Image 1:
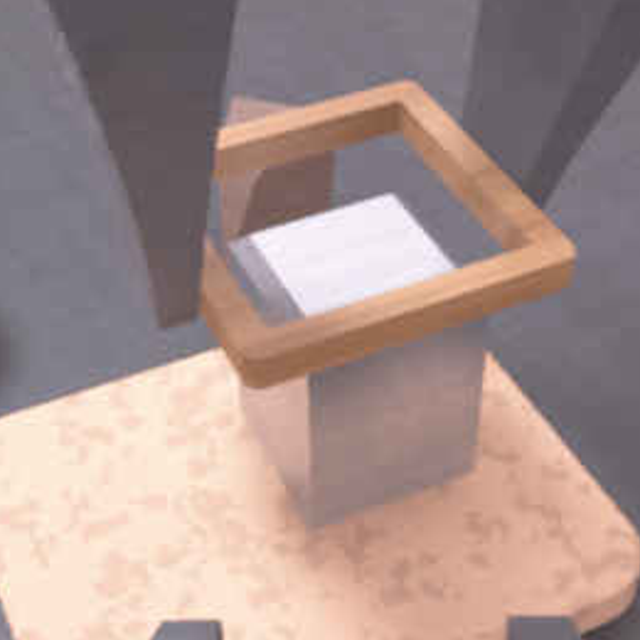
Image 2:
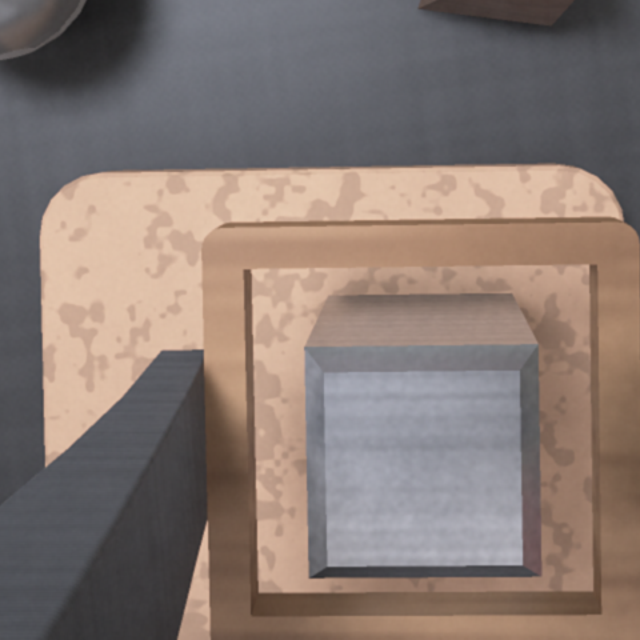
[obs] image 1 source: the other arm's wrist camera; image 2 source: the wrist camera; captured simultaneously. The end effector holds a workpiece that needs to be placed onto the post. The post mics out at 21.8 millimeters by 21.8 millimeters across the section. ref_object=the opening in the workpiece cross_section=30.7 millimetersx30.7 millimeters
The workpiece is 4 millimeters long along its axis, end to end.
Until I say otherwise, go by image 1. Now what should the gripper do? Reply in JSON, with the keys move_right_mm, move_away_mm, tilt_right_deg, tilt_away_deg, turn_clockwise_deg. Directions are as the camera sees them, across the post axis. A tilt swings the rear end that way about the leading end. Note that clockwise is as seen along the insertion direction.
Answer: {"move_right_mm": 1.8, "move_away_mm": -3.6, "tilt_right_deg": 0, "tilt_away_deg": 1, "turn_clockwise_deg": 0}

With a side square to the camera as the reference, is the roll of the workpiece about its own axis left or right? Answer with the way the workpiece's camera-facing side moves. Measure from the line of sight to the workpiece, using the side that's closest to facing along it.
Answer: right
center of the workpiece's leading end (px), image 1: [340, 235]
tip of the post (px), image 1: [356, 258]
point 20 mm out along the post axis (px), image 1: [357, 102]
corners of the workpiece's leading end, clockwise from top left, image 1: [123, 187], [410, 109], [577, 287], [249, 396]
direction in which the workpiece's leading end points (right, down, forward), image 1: [0.01, 0.73, 0.69]
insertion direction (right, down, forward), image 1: [0.01, 0.73, 0.68]
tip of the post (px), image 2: [423, 468]
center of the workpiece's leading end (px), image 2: [422, 426]
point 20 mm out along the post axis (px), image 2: [425, 561]
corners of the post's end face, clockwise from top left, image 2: [323, 372], [519, 370], [522, 565], [327, 566]
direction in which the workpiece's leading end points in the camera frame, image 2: [0.03, -0.03, 1.00]
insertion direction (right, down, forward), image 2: [0.02, -0.02, 1.00]
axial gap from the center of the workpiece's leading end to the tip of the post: 0.4 mm
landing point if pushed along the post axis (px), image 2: [422, 425]
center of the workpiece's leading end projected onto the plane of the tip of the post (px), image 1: [340, 237]

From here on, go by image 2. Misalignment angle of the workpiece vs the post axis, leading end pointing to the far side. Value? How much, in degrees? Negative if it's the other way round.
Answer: -0.6
